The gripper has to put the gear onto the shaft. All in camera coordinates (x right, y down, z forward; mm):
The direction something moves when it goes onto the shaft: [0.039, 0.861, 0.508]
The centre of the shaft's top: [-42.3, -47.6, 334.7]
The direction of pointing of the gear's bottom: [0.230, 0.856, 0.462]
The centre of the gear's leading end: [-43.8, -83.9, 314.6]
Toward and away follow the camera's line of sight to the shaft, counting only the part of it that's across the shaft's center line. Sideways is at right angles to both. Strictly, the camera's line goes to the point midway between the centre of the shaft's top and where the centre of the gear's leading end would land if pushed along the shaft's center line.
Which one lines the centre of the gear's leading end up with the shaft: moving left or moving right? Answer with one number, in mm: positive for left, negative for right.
0
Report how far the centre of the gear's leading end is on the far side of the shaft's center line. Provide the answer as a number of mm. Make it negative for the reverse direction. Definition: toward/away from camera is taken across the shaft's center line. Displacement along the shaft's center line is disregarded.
+1
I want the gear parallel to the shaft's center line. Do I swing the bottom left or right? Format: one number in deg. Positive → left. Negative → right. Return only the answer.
+11
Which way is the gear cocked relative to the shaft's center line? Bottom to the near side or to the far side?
near side
